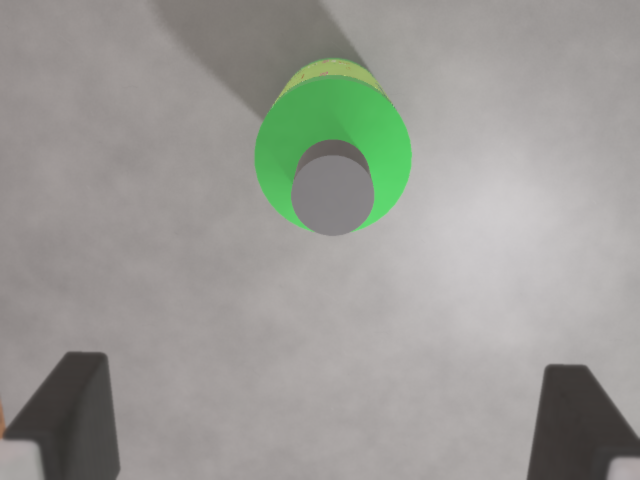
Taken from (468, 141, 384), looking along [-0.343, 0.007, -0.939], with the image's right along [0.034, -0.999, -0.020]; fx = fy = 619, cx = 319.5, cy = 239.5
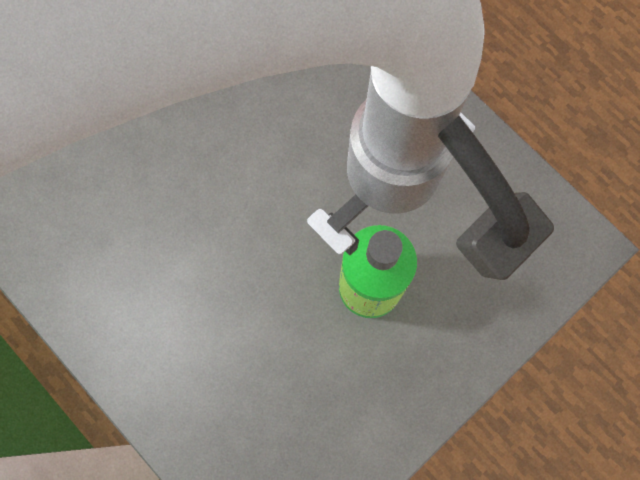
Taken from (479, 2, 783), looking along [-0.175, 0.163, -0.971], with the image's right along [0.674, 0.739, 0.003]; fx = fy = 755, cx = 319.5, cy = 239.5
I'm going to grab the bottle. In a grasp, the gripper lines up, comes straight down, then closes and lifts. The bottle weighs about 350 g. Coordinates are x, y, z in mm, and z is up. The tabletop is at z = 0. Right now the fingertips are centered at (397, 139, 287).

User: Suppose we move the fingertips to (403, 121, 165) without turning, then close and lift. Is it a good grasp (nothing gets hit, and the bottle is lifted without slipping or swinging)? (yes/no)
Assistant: yes
